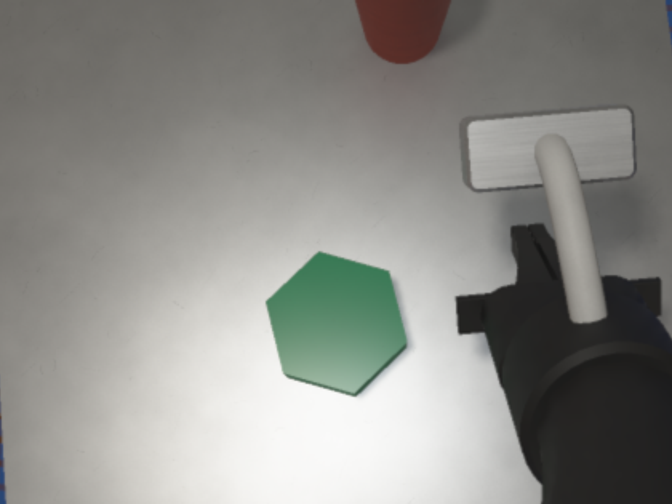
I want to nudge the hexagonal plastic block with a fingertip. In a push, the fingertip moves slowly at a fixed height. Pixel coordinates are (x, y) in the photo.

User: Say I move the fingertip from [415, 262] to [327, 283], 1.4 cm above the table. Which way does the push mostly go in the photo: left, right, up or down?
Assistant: left

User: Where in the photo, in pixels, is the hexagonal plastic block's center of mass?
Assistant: [337, 325]

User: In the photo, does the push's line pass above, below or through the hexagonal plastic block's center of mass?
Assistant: Above it

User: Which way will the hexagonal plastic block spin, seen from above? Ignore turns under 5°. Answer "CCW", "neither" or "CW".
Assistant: CCW
